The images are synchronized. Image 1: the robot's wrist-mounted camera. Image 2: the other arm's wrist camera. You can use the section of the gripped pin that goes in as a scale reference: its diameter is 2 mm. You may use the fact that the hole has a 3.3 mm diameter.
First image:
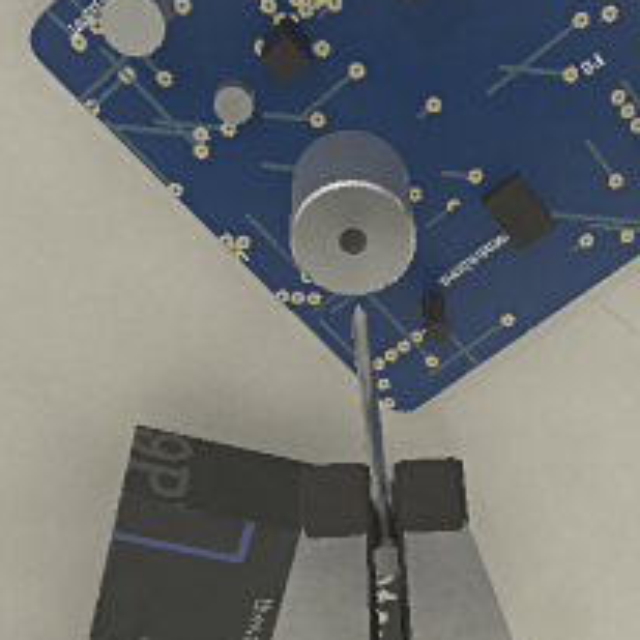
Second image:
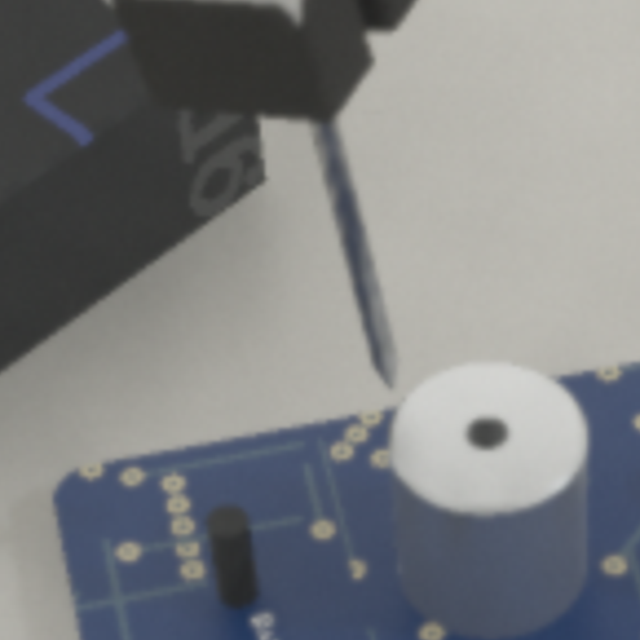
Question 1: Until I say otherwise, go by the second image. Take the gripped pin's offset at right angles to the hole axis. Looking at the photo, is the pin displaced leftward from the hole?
Yes
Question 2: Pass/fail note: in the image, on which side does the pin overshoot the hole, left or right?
Left
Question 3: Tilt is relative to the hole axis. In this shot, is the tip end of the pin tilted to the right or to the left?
It's tilted to the right.
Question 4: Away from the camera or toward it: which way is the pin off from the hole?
away
